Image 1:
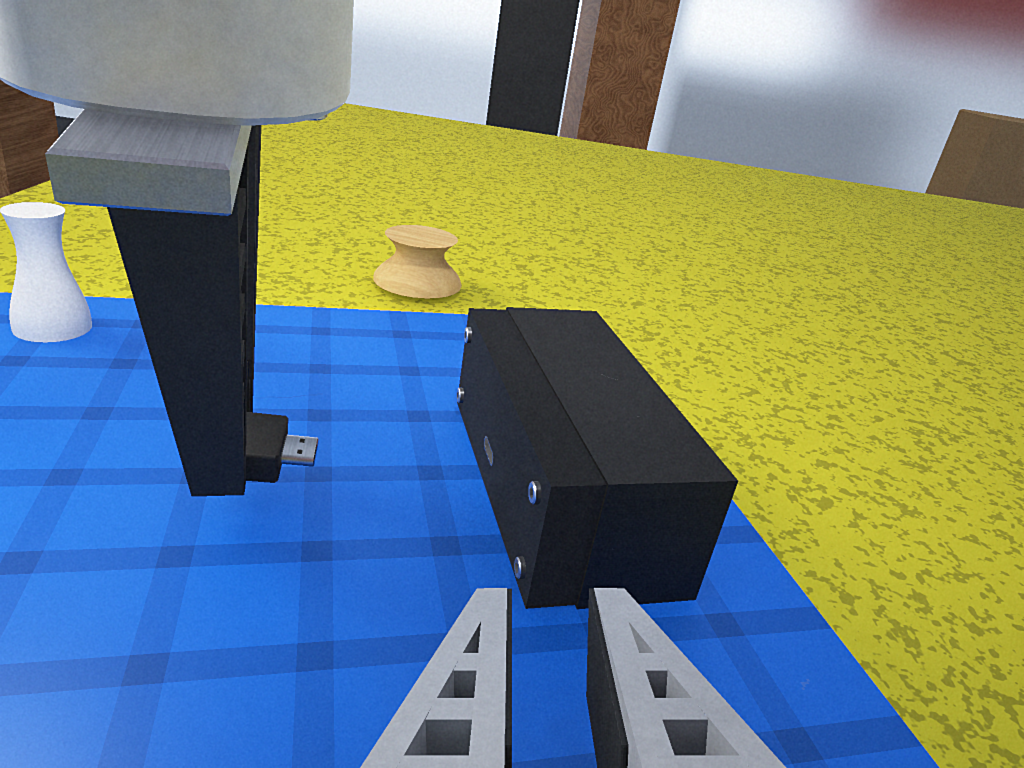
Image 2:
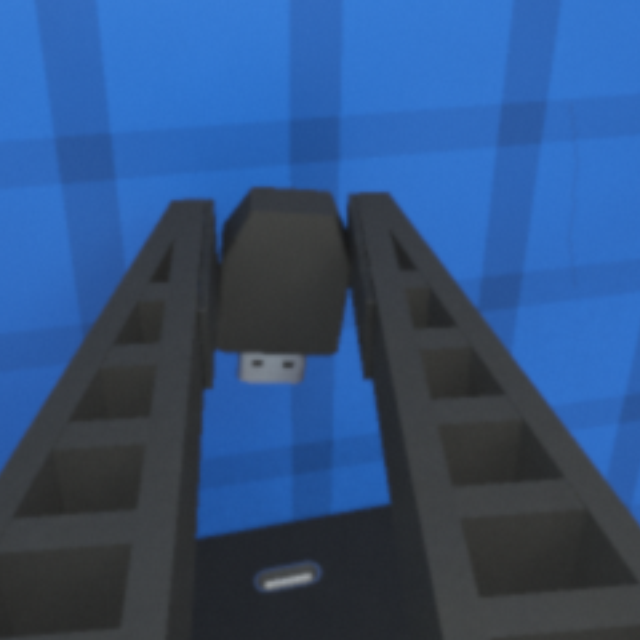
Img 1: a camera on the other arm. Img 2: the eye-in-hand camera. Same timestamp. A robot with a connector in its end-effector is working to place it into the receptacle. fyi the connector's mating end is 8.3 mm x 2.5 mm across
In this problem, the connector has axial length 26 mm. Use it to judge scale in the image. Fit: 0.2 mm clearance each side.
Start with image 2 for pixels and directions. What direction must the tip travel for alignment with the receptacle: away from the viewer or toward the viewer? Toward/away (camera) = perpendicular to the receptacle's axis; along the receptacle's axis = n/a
away
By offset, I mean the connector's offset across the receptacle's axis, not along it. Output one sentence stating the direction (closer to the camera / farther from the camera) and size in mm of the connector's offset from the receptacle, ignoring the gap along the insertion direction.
The connector is 1.5 mm closer to the camera.
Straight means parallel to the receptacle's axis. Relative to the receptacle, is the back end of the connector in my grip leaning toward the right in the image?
Yes
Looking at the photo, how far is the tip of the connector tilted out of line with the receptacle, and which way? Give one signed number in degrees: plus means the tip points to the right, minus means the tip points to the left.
-7°
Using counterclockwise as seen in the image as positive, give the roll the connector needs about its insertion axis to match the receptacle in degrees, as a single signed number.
7
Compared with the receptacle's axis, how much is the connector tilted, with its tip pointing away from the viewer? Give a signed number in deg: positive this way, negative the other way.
2
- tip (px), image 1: (316, 451)
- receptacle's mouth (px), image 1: (488, 450)
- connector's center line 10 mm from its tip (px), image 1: (268, 447)
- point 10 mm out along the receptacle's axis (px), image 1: (446, 451)
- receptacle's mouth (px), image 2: (287, 576)
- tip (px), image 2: (270, 376)
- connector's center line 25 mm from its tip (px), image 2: (291, 206)
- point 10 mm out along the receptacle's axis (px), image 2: (286, 529)
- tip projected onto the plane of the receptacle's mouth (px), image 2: (278, 586)
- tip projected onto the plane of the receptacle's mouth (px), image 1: (490, 449)
